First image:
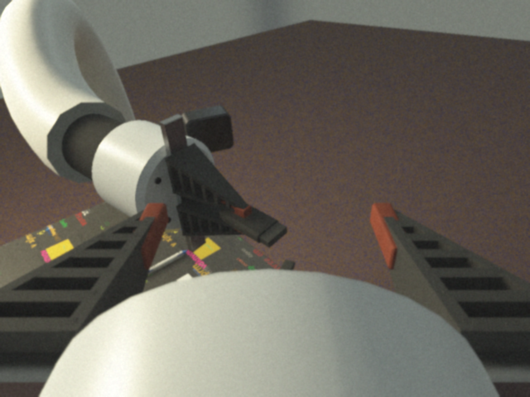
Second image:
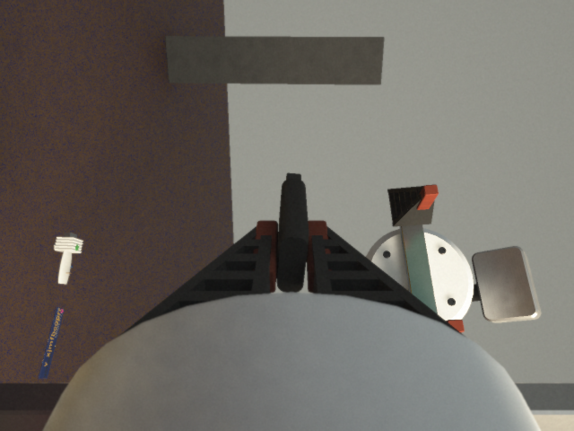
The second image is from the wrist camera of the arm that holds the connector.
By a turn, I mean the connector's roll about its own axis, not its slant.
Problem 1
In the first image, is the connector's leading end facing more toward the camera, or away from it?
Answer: Toward
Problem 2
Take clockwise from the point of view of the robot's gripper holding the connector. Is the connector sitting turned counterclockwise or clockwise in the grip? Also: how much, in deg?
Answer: Clockwise, 4.8 degrees
